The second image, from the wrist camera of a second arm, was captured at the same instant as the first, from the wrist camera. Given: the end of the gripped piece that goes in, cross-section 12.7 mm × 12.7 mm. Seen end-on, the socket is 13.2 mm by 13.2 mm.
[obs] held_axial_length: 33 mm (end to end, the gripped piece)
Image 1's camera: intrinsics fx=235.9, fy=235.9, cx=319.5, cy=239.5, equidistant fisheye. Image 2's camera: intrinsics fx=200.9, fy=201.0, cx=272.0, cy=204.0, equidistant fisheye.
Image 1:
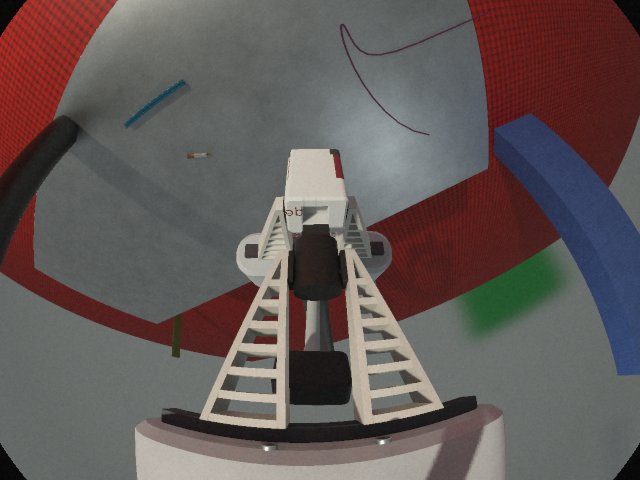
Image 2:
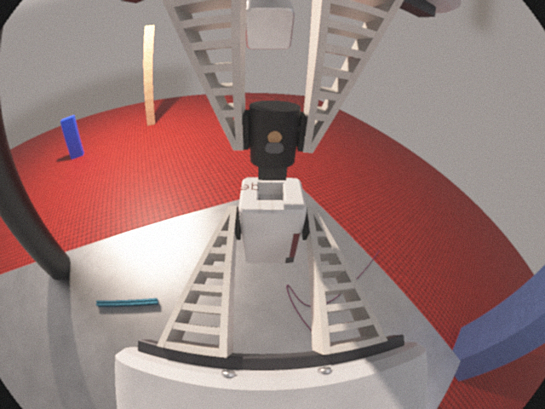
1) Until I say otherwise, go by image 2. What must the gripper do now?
It's lined up and straight, so guide it straight in.
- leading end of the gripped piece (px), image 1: (315, 232)
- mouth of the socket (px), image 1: (315, 216)
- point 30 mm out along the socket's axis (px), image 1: (316, 265)
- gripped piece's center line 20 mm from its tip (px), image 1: (316, 267)
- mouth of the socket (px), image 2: (271, 190)
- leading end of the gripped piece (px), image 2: (271, 173)
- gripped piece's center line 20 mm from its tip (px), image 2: (273, 134)
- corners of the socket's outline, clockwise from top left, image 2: (258, 182), (283, 183), (285, 199), (257, 199)
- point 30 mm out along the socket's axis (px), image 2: (273, 135)
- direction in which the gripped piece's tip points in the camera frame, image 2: [-0.04, 0.73, 0.68]
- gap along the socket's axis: 11 mm
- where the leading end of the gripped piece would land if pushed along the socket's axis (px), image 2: (271, 190)
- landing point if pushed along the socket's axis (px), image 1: (315, 215)
